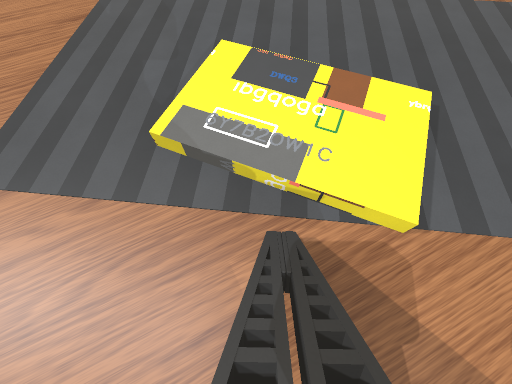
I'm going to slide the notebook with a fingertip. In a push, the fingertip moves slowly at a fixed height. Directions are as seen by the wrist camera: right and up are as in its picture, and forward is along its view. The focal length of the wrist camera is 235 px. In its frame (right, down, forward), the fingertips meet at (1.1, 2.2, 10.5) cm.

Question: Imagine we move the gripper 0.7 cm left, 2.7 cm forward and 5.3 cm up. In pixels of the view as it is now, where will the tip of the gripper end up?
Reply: (263, 135)

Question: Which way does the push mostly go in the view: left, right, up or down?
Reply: up

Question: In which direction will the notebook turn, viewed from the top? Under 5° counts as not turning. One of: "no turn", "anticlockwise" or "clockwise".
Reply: clockwise
